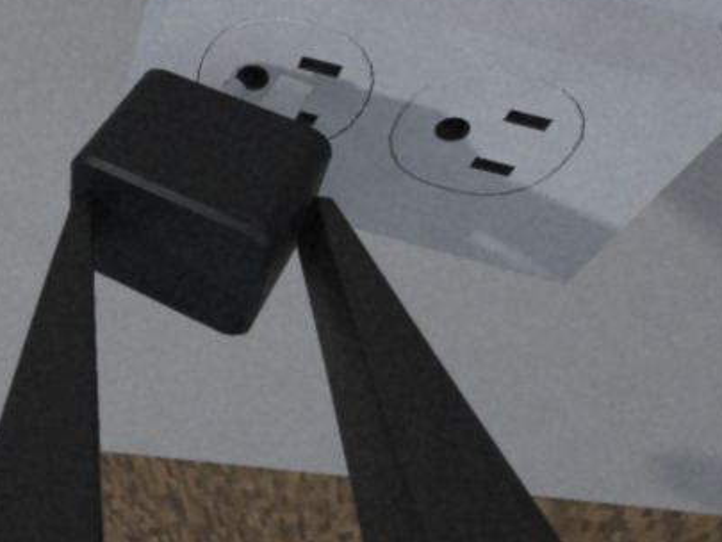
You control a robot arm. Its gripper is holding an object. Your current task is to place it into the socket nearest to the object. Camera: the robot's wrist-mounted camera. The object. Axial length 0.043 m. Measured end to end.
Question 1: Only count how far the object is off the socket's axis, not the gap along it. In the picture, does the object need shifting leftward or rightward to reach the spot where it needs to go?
It needs shifting rightward.
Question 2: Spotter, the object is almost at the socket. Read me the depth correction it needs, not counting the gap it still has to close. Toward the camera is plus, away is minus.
-1.4 mm
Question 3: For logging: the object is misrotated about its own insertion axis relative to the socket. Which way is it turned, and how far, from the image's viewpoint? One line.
counterclockwise 7 degrees
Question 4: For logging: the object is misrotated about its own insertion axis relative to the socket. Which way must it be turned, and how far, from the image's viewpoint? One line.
clockwise 7 degrees
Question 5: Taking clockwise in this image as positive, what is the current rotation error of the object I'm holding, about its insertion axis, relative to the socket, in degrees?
-7°
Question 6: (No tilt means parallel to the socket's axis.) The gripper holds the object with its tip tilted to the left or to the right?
The tip is tilted to the right.
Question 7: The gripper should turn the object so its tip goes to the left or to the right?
So the tip goes to the left.
